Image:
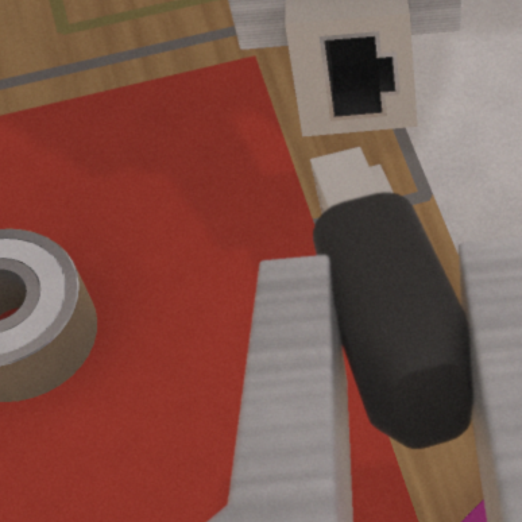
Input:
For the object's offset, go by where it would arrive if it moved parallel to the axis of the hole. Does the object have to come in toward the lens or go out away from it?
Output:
in
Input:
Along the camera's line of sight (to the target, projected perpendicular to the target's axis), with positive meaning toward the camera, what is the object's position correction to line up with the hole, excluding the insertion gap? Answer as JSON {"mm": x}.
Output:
{"mm": 3.8}
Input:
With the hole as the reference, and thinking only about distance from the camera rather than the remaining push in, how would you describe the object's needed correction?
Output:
Closer to the camera
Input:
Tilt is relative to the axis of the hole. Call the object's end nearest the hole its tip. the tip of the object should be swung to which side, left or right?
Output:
right
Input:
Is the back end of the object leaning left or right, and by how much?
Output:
Right, 11°
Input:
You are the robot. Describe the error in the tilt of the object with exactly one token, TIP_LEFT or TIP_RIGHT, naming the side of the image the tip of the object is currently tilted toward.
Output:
TIP_LEFT
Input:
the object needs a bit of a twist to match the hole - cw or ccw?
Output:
cw
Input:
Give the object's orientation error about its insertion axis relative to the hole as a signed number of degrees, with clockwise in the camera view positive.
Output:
-3°
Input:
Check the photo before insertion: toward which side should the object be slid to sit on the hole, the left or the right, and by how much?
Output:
The right, 2.5 mm
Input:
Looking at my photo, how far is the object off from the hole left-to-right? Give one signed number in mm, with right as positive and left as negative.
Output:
-2.5 mm
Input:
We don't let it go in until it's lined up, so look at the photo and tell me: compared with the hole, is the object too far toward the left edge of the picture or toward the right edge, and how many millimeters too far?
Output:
Toward the left edge, 2.5 mm
